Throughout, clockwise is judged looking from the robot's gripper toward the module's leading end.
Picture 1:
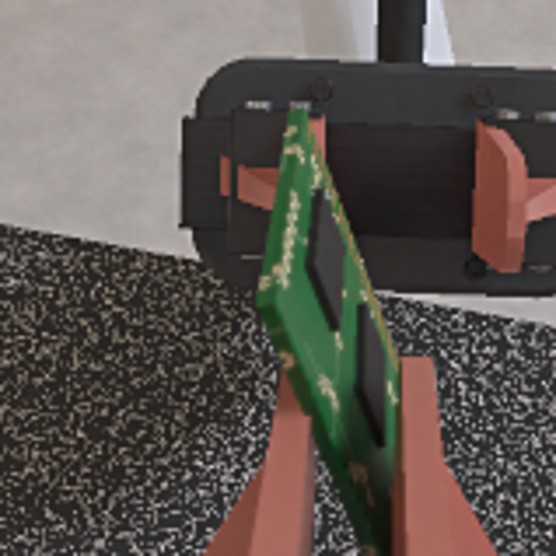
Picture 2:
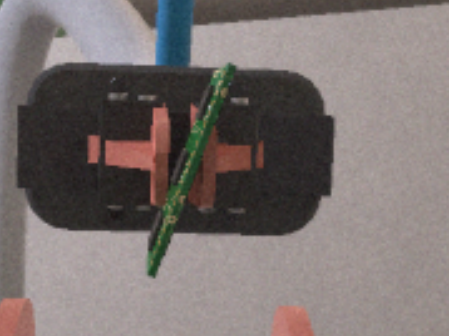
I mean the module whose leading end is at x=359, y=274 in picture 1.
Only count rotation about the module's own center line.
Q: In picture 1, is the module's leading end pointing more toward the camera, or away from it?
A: away
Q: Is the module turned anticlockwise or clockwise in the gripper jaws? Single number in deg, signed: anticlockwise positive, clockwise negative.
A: +19.1
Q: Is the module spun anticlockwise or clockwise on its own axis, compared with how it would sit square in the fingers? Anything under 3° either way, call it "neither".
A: anticlockwise
